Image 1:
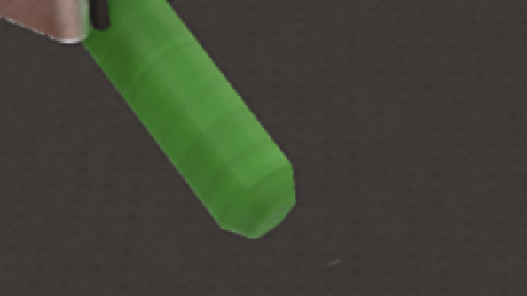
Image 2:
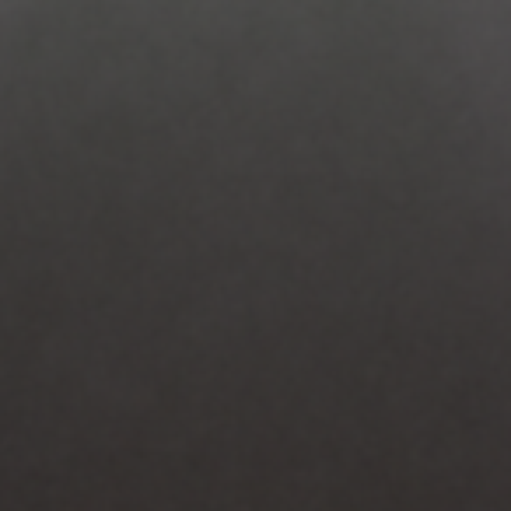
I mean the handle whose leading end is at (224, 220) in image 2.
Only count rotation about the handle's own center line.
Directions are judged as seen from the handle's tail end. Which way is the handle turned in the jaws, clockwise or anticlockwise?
clockwise
